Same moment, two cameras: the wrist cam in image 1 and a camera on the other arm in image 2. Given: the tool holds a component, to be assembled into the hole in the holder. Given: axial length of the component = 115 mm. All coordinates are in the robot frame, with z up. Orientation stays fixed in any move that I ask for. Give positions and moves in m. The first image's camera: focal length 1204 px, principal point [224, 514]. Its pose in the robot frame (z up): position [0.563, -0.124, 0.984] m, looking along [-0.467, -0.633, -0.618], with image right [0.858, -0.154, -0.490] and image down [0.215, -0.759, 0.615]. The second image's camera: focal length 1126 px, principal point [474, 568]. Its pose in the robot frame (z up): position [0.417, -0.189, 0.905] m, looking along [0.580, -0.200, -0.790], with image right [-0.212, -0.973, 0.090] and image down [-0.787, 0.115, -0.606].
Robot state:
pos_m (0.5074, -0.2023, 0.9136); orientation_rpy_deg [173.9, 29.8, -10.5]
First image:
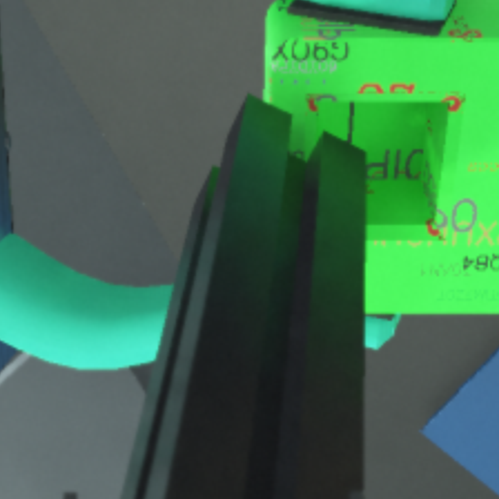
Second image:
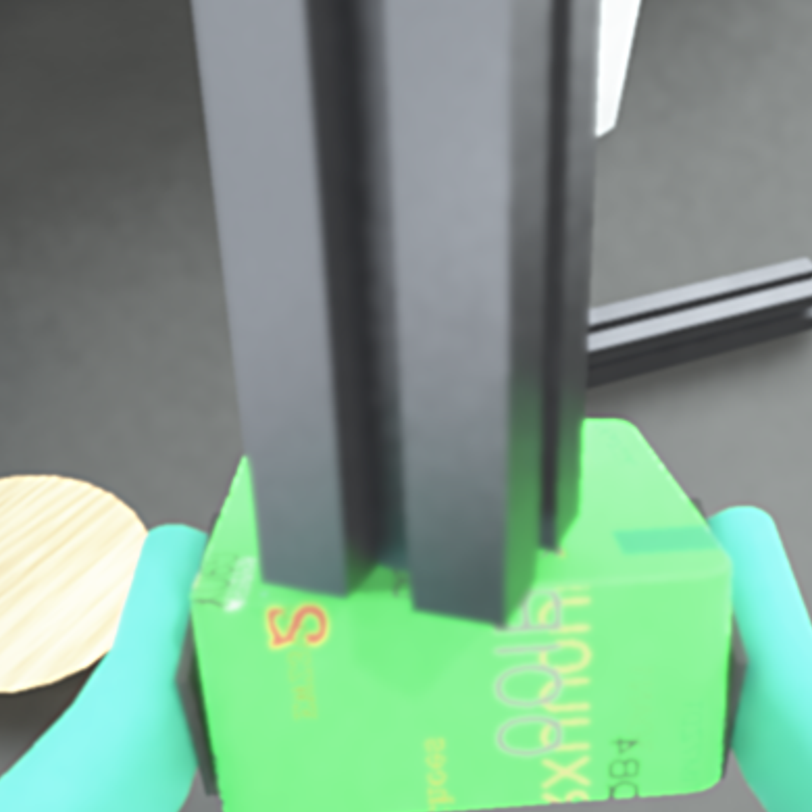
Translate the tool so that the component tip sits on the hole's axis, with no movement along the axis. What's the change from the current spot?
(0.0137, -0.0026, -0.0079)
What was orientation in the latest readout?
[173.9, 29.8, -10.5]
